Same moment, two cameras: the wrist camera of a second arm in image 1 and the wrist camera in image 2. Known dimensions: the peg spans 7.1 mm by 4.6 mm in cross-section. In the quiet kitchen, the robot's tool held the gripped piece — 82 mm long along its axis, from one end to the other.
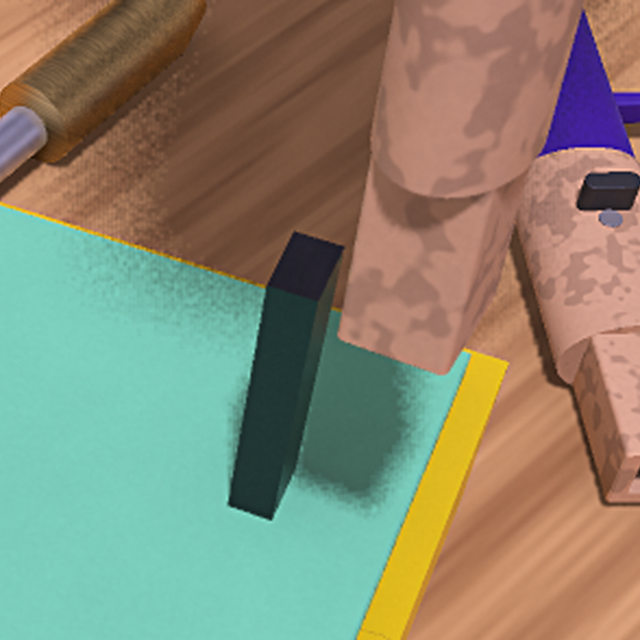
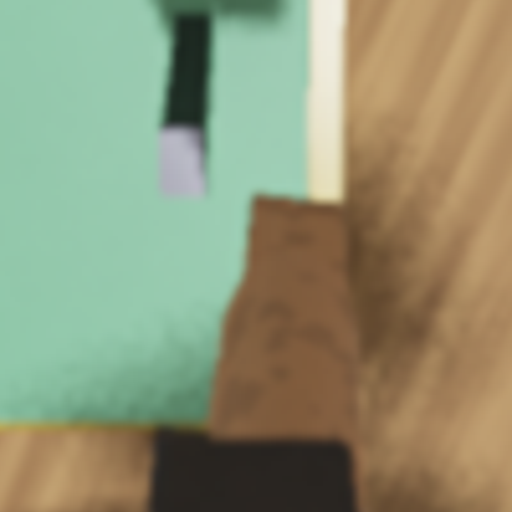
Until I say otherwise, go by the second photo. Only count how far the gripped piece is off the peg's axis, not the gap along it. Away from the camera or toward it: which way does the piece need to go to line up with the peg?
toward

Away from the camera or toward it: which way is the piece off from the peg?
away

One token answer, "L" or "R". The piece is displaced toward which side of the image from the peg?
R

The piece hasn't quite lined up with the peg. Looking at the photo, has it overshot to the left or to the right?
It has overshot to the right.

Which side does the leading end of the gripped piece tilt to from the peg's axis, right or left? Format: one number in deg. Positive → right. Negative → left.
+2.6

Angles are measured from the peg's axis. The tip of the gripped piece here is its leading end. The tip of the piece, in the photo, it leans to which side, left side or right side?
right

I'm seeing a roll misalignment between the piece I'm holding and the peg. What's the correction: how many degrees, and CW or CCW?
5.4° CCW

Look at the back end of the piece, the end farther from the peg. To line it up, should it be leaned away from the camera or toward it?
Away
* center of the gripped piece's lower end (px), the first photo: (416, 316)
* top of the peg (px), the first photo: (305, 265)
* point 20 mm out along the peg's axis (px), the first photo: (343, 78)
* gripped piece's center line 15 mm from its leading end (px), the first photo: (452, 161)
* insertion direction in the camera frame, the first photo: [0.01, 0.57, 0.82]
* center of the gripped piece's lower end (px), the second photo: (292, 251)
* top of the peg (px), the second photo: (182, 163)
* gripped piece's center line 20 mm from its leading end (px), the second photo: (287, 357)
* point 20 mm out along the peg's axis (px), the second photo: (172, 273)
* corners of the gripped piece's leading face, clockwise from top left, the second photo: (251, 190), (345, 200), (332, 312), (239, 302)
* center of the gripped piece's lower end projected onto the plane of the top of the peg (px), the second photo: (290, 225)
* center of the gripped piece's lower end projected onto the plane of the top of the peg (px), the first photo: (405, 359)
